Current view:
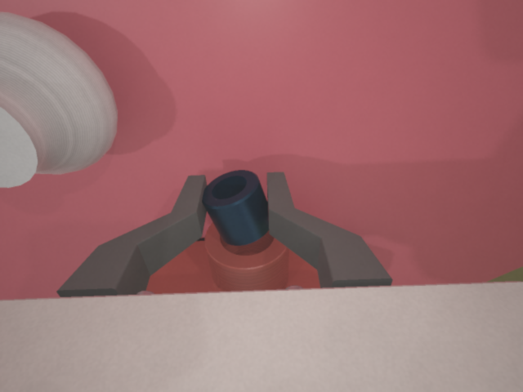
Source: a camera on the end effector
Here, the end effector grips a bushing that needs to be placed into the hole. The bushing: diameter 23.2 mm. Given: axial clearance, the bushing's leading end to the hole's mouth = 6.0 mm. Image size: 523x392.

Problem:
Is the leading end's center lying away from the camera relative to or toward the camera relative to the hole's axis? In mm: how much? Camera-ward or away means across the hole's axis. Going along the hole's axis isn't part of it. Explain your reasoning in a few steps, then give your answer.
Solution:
Leading end at (246, 224), hole at (247, 234)
Gap along the axis ≈ 6.0 mm
Pushed straight in, it lands at (247, 234)
Its miss has a component of 0.2 px toward the camera
Scale that way ≈ 1.67 px/mm
Offset = 0.2 / 1.67 = 0.1 mm
Final answer: Toward, 0.1 mm
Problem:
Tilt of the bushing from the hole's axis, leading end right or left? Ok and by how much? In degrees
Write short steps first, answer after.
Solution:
Leading end at (246, 224)
20 mm back along its center line: (229, 187)
If it were straight, that would be at (242, 185)
The difference has a component of 13.6 px left
At about 2.67 px/mm, that's 13.6 / 2.67 = 5.1 mm
Its rear end leans asin(5.1 / 20) = 15° that way, so its leading end points right
Final answer: Right, 15 degrees
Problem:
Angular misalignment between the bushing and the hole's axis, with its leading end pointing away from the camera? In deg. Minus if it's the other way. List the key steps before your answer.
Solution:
Leading end at (246, 224)
20 mm back along its center line: (229, 187)
If it were straight, that would be at (242, 185)
The difference has a component of 1.2 px away from the camera
At about 1.56 px/mm, that's 1.2 / 1.56 = 0.8 mm
Its rear end leans asin(0.8 / 20) = 2° that way, so its leading end points toward the camera
Final answer: -2
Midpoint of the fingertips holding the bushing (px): (237, 186)
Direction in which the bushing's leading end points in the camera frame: [0.29, 0.76, 0.58]
